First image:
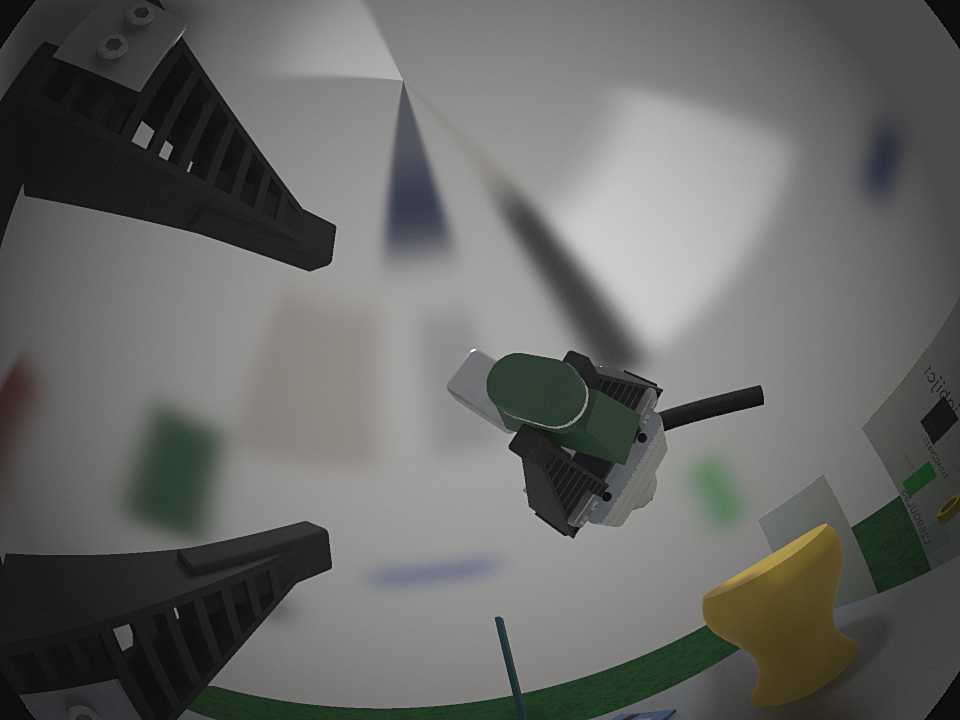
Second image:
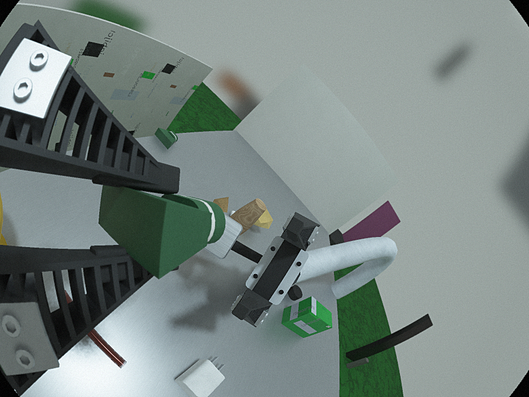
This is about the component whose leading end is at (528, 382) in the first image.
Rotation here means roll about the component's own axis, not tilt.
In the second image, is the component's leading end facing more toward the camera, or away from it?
Away

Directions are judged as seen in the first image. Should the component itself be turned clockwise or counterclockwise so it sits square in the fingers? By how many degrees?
13° clockwise
